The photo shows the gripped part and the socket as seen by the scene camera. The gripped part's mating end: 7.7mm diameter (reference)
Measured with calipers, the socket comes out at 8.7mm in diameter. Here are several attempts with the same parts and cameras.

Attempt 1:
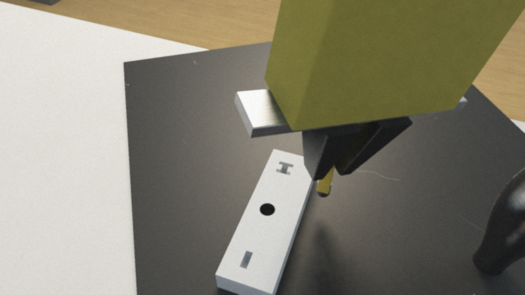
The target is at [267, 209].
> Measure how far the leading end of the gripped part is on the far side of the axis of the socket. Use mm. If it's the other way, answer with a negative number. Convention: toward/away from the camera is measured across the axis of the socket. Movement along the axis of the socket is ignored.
16.0
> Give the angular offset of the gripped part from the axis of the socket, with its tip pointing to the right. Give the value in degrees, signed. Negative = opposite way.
0

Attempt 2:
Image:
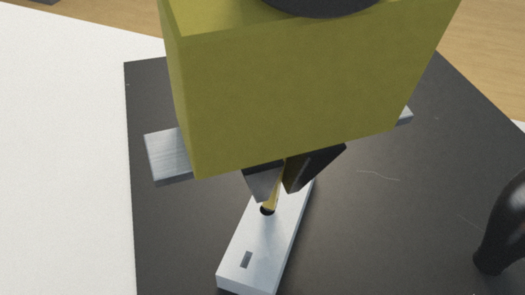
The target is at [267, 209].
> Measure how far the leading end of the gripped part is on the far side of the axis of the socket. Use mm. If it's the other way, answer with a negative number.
0.7
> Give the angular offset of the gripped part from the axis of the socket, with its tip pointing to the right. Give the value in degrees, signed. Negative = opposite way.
-4

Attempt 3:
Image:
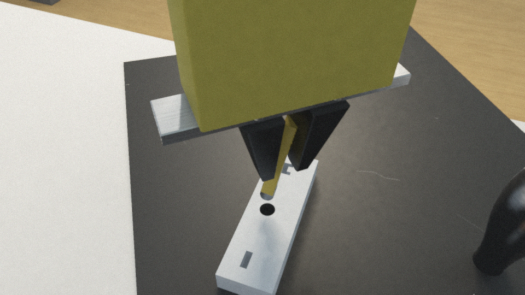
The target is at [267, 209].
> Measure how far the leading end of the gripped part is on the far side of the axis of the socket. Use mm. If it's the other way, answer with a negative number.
1.9
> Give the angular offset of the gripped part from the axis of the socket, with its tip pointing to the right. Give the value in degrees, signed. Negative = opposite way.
-13

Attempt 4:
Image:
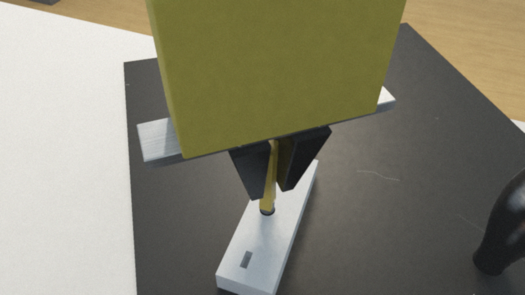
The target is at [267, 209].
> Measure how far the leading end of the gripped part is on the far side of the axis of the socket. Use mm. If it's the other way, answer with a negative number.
0.0
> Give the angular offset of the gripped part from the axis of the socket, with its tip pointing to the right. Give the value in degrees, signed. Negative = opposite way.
0

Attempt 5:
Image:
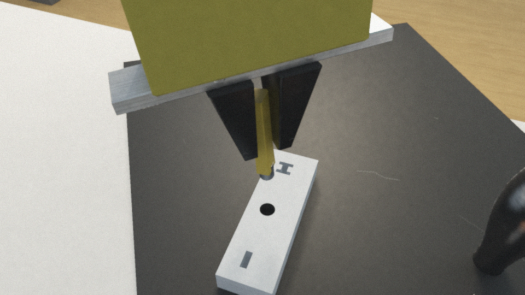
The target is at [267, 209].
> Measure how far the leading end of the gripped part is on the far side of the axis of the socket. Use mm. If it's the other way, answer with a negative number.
1.6
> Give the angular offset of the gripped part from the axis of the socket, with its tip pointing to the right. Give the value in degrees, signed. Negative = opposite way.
6

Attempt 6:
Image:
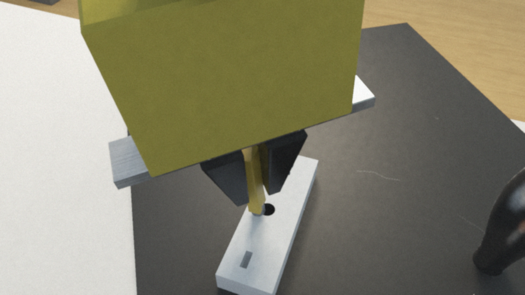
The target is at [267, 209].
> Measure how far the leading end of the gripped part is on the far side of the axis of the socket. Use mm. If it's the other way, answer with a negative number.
-2.5
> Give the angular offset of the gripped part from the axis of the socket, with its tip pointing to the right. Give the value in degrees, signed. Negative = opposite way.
5

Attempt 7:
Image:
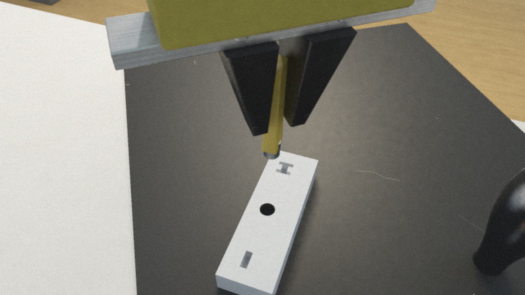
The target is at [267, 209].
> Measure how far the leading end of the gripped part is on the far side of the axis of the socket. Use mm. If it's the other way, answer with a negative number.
-3.4
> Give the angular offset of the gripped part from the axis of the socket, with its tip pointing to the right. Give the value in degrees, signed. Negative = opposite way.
-1

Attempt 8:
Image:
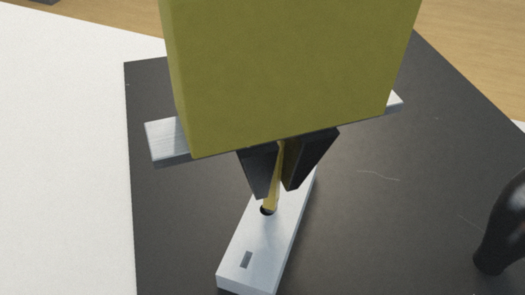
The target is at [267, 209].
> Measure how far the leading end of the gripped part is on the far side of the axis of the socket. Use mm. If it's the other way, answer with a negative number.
0.5
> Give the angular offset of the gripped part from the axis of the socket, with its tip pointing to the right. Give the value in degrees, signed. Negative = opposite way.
-1
